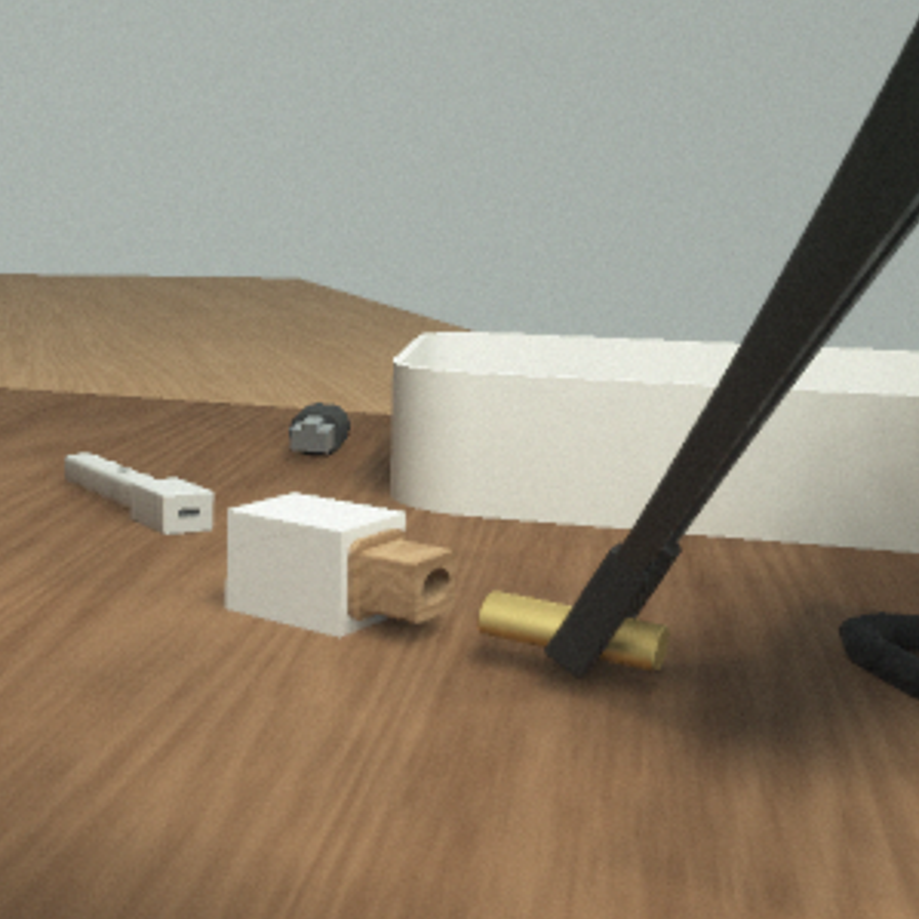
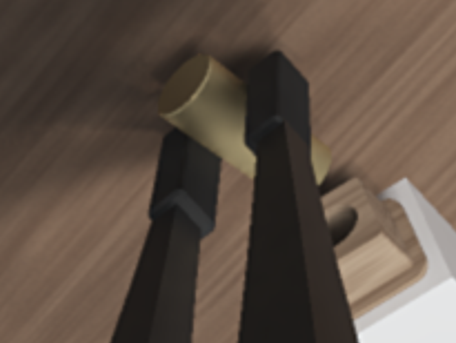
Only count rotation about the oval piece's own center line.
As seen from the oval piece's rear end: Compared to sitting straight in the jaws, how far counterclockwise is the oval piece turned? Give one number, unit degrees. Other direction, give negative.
+17
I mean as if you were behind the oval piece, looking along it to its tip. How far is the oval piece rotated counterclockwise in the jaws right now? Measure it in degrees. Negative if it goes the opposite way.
+17
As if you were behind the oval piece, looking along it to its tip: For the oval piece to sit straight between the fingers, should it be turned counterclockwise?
no
